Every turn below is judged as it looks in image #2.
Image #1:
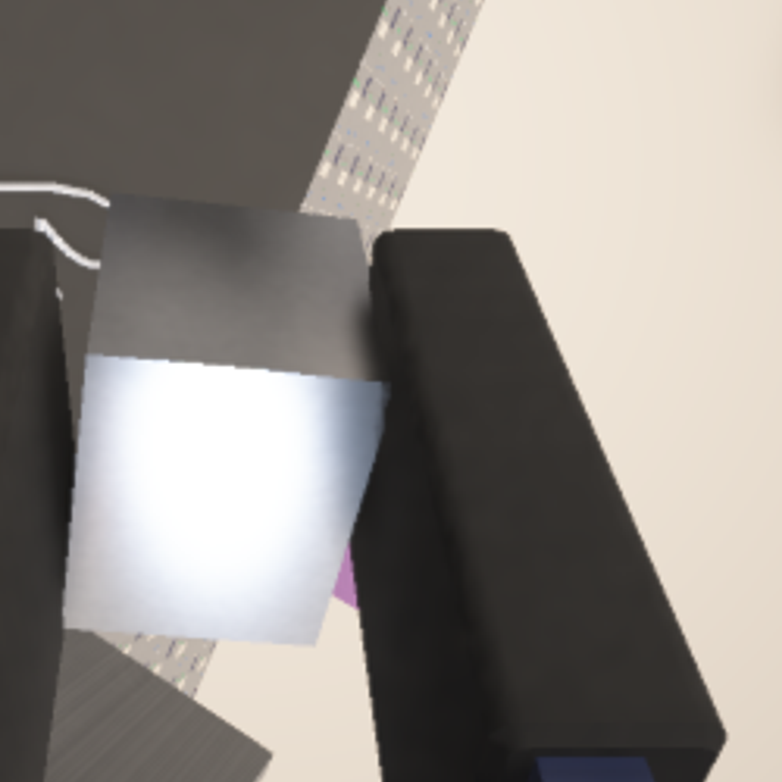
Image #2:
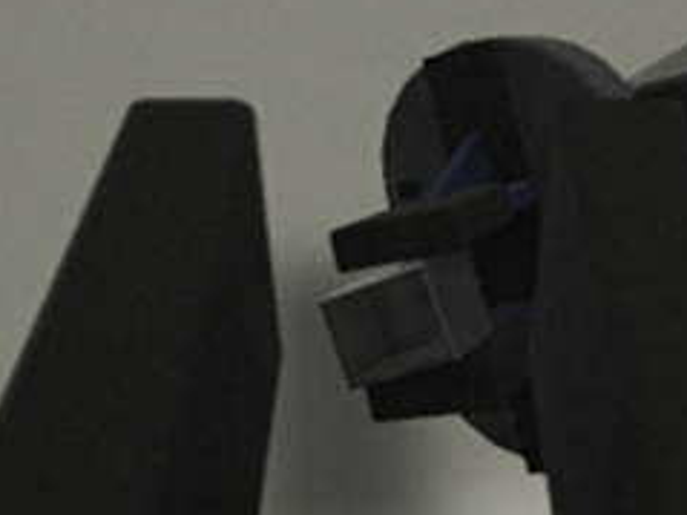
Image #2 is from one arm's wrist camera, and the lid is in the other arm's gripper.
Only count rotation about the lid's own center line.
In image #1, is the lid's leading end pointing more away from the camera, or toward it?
away
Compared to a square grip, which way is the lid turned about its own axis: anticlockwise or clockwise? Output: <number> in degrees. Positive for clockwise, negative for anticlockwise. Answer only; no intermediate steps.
-8
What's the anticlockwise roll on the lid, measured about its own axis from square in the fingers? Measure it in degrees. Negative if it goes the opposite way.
+8
